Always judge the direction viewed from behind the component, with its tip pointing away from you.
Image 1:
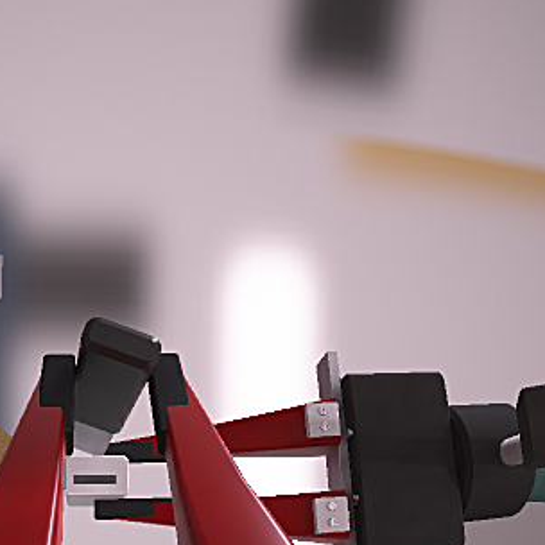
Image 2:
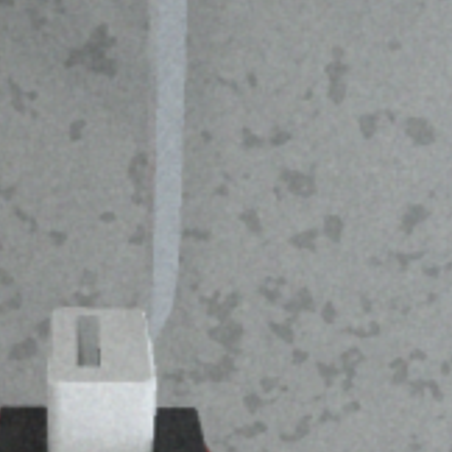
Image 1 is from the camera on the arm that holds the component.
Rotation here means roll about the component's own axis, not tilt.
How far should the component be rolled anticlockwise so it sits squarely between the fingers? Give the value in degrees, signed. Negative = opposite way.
20
